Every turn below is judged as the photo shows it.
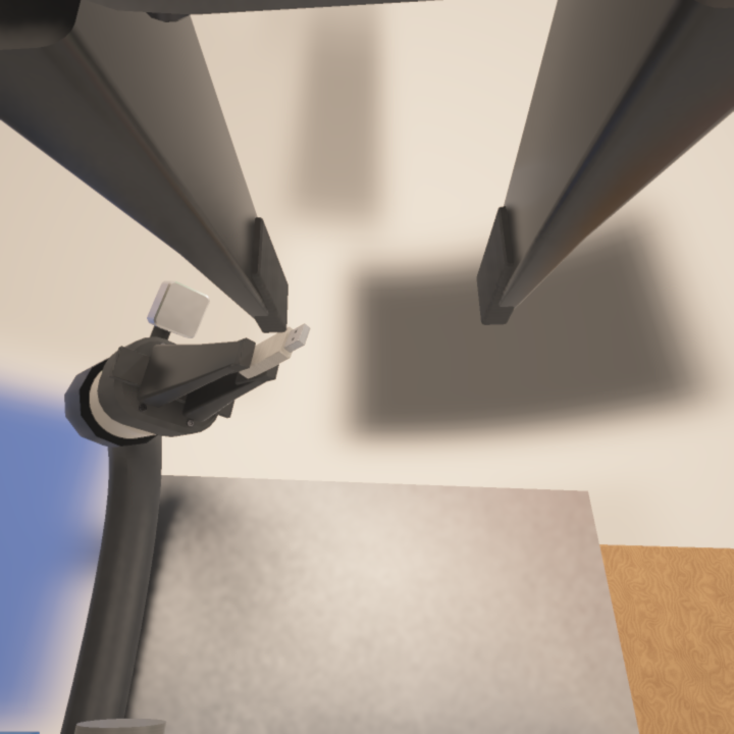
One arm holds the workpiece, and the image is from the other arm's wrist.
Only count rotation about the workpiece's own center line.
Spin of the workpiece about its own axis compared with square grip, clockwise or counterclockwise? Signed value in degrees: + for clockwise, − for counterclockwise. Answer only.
13
